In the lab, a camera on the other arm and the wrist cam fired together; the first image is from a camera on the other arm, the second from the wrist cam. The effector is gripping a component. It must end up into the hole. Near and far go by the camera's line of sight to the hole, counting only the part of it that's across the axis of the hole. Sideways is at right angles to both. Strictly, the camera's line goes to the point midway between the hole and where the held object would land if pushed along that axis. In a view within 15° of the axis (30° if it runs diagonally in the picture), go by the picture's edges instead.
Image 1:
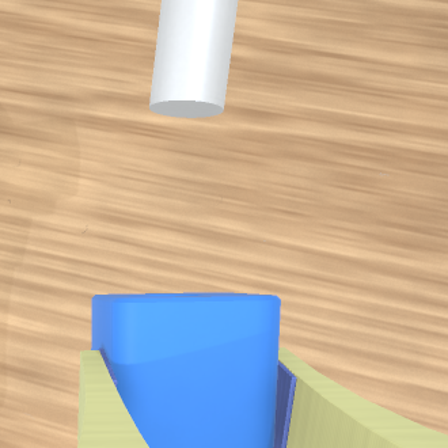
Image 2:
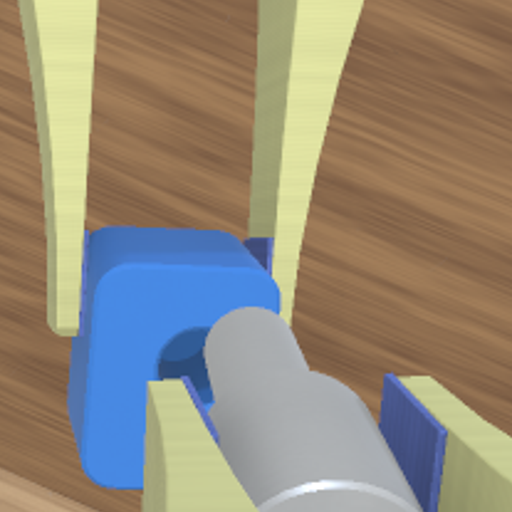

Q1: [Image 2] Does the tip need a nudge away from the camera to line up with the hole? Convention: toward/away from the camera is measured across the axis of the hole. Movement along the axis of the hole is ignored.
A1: Yes
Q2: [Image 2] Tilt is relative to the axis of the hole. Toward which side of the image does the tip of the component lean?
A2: Right
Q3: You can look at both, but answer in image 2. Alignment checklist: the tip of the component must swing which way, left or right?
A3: left
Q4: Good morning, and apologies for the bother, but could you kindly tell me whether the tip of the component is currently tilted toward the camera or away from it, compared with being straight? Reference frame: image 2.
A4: Away
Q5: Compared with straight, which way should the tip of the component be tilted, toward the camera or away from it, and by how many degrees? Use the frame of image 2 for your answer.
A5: Toward the camera, 3°
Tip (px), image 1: (186, 109)
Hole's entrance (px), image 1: (164, 295)
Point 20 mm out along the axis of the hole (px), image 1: (167, 182)
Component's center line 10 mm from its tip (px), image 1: (194, 43)
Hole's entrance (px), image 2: (199, 369)
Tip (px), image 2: (249, 350)
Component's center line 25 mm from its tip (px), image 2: (272, 417)
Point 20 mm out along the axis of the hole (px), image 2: (224, 414)
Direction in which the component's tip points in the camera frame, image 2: [0.08, -0.38, 0.92]
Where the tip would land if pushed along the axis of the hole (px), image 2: (208, 289)
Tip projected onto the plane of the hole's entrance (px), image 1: (181, 297)
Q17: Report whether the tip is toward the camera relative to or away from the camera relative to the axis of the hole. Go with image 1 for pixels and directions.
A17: Toward
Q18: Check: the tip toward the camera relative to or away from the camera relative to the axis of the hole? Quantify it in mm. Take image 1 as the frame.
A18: 12.1 mm toward
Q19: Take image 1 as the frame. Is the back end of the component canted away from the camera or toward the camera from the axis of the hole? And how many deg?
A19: 2° away
